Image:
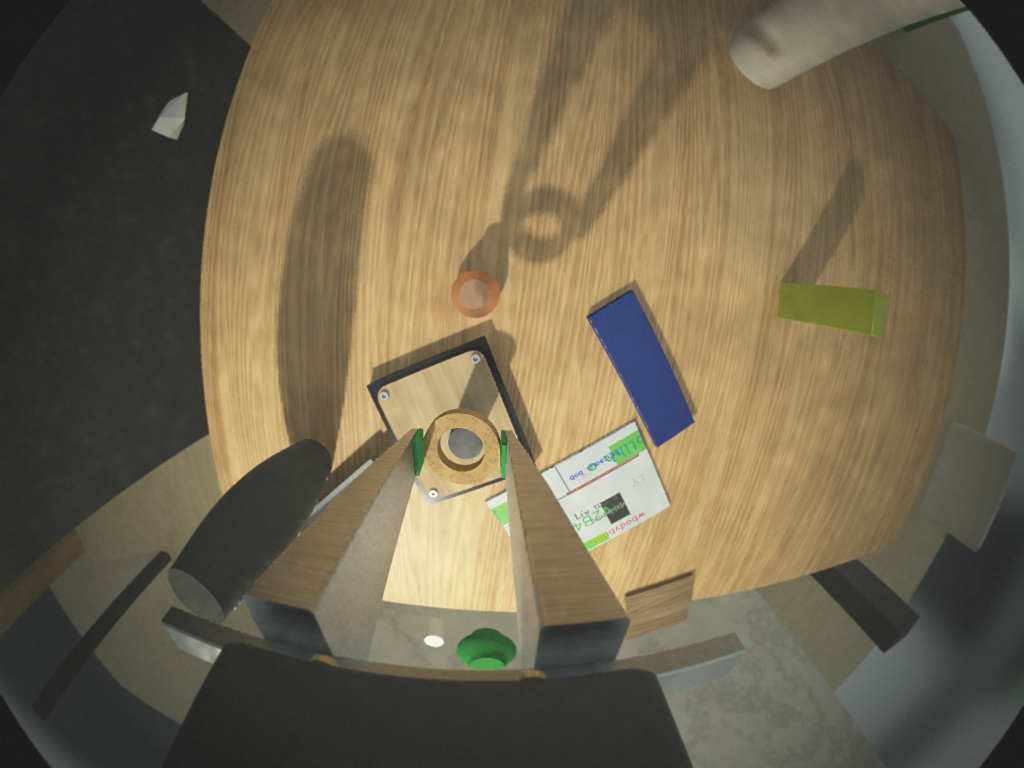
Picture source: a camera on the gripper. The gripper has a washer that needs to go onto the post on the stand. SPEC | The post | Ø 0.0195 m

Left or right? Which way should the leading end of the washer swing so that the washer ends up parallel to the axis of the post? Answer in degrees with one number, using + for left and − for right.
5.5
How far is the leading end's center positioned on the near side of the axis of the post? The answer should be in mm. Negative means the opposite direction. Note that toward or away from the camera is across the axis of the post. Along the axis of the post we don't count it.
16.6
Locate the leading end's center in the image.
[463, 444]
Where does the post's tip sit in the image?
[465, 443]
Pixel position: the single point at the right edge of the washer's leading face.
[500, 451]
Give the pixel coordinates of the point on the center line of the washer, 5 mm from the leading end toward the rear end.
[461, 448]
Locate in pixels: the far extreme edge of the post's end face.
[463, 459]
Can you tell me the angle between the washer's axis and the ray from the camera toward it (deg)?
25.6°
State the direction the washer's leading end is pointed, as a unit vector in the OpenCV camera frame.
[0.03, -0.28, 0.96]
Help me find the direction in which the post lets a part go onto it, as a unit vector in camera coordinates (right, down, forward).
[-0.07, -0.27, 0.96]
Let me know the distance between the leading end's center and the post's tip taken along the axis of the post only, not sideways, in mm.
39.3 mm
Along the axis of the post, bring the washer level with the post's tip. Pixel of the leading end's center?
[467, 415]
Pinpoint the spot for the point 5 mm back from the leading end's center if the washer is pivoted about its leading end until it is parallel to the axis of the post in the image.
[462, 448]
